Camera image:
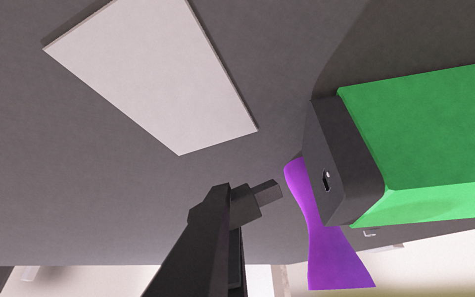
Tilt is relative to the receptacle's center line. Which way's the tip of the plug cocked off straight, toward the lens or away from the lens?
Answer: Away
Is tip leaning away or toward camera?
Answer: away
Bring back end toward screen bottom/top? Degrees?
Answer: Toward screen top, 16°
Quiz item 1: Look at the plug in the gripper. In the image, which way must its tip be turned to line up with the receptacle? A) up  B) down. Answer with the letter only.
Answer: B
